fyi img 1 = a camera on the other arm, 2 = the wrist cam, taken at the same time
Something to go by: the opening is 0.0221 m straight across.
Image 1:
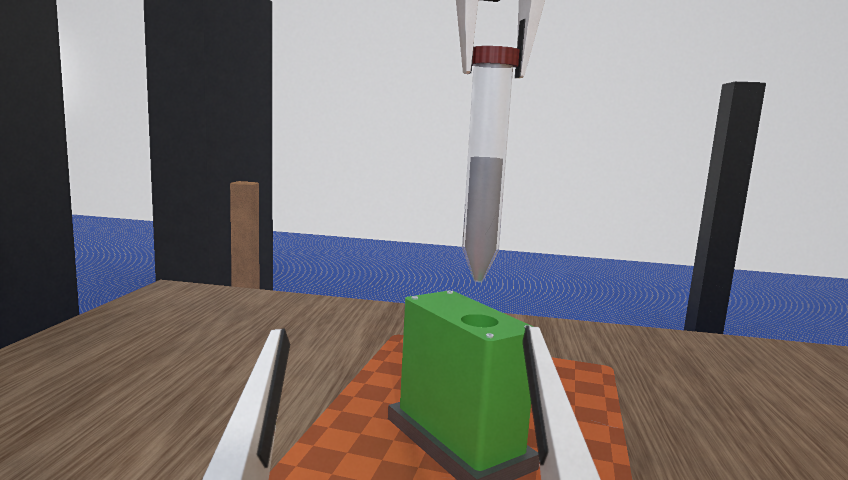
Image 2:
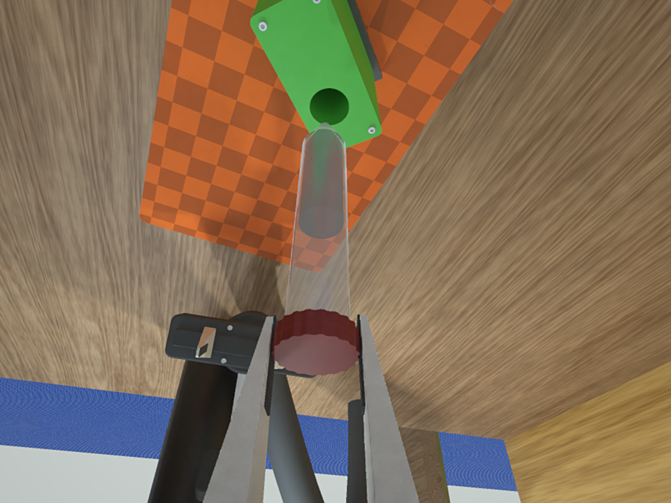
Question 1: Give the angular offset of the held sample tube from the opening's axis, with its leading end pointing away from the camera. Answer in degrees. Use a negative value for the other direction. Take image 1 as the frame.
0

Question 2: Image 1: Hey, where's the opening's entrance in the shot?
(479, 320)

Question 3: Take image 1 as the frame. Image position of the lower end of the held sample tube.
(478, 281)

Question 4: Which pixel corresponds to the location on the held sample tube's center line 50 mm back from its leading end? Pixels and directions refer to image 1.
(484, 195)

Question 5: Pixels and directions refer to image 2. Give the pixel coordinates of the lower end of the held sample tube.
(324, 127)

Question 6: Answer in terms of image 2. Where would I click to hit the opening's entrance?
(329, 107)

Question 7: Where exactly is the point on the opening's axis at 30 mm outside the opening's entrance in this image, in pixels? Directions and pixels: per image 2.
(329, 137)

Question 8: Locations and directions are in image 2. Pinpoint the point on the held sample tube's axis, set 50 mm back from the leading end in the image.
(322, 189)

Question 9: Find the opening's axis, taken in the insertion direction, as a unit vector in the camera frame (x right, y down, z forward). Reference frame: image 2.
[0.00, -0.74, 0.67]

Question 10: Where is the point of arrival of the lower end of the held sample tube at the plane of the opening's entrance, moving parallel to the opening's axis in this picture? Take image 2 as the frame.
(325, 104)

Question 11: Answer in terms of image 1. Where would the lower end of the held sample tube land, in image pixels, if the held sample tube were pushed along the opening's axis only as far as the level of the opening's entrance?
(475, 319)

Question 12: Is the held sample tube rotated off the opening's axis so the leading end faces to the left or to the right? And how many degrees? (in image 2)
0 degrees

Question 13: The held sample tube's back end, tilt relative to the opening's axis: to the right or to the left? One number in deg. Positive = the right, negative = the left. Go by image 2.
0

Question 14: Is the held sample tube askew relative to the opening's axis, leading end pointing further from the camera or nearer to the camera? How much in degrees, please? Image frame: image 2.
0 degrees

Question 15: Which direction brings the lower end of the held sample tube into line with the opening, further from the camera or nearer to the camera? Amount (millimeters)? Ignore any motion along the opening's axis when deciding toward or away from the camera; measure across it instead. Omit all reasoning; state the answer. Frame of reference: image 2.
further, 2 mm

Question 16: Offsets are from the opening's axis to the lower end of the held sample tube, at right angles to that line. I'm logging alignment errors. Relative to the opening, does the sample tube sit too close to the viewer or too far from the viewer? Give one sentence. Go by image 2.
It sits too close to the viewer.
